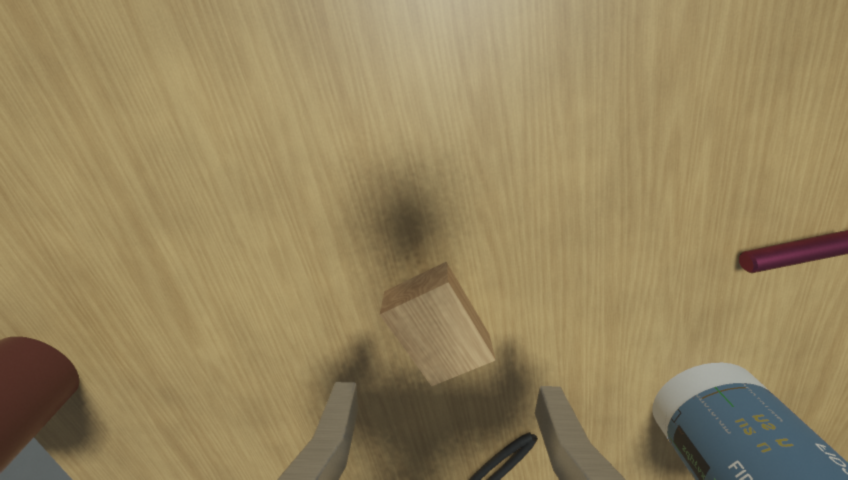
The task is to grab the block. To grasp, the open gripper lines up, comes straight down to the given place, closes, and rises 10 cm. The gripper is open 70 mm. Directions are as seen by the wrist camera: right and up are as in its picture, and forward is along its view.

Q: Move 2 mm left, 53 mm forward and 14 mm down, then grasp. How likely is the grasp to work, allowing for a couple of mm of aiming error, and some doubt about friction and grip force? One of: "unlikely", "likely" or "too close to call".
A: unlikely
